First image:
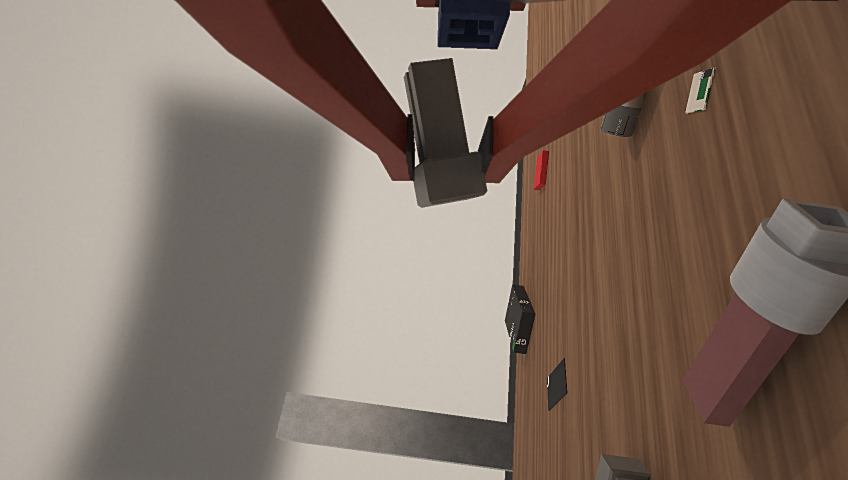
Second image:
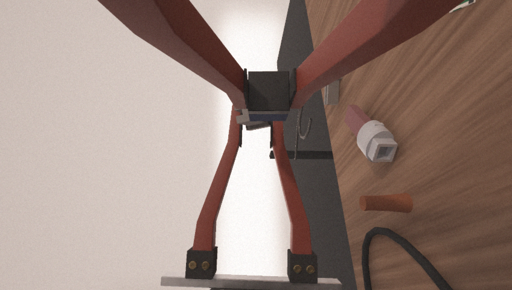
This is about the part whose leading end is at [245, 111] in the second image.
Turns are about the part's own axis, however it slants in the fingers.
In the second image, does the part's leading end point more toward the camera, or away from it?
toward
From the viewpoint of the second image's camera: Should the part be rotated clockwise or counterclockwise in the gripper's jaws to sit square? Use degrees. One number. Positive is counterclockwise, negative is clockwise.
-12.7
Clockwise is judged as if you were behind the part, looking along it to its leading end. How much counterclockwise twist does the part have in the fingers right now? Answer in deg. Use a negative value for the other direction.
-12.7
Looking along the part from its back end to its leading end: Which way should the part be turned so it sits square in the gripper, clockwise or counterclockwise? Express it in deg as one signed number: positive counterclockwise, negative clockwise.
12.7
